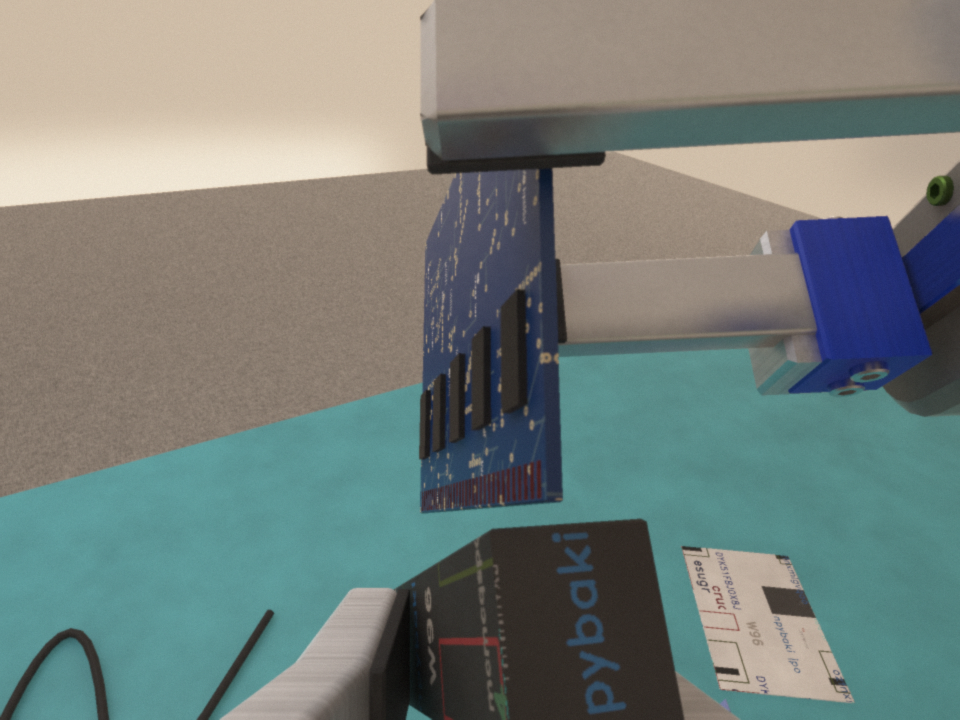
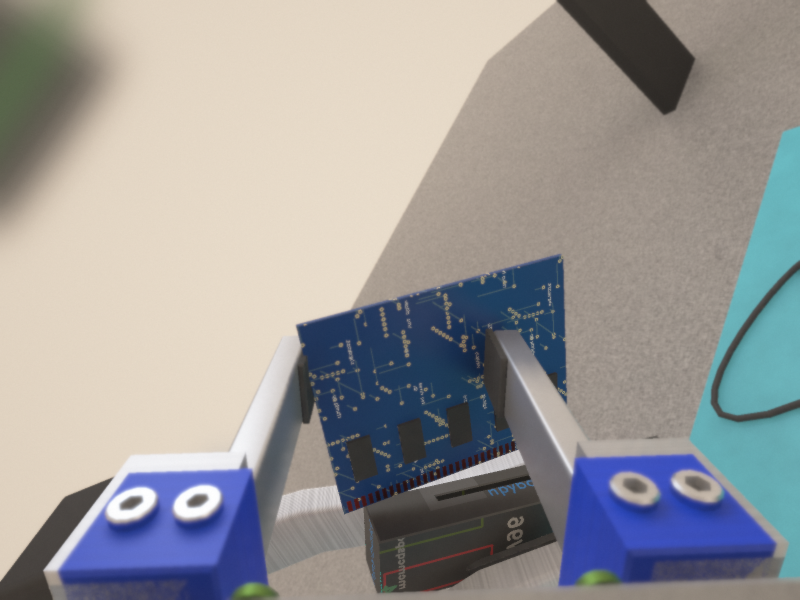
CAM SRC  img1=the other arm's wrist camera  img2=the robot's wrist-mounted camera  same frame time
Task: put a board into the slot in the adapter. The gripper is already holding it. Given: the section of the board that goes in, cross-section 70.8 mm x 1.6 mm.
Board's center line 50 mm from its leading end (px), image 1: (467, 193)
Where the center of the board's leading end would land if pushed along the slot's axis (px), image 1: (470, 557)
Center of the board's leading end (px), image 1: (466, 509)
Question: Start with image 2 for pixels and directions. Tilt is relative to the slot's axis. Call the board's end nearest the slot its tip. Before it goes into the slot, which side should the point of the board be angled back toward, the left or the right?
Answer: It should be angled back toward the left.
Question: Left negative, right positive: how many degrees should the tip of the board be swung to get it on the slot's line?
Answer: -6°
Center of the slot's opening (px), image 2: (545, 472)
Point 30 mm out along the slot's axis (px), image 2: (552, 383)
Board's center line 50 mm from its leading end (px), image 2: (441, 312)
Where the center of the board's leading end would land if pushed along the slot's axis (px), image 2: (461, 488)
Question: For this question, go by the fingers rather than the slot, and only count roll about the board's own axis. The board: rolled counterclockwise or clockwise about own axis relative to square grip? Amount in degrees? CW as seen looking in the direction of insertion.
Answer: Counterclockwise, 17°
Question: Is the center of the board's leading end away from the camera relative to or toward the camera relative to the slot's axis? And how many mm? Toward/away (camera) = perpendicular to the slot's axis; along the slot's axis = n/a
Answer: Toward, 13 mm
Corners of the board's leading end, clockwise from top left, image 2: (348, 509), (560, 430), (563, 433), (349, 513)
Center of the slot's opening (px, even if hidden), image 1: (444, 574)
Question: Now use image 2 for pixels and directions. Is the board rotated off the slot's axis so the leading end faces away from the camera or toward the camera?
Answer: Away
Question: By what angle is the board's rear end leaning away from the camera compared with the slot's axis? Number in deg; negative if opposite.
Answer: -8
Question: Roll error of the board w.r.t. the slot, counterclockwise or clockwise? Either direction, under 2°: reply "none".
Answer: none
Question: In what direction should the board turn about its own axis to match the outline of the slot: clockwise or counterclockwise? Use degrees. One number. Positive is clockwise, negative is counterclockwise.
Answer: 1
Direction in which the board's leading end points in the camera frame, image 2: [0.15, 0.91, 0.38]
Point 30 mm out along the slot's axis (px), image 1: (432, 413)
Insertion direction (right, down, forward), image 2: [0.02, 0.96, 0.28]
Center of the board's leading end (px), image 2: (461, 469)
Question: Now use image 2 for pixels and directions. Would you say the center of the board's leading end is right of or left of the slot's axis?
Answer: Left
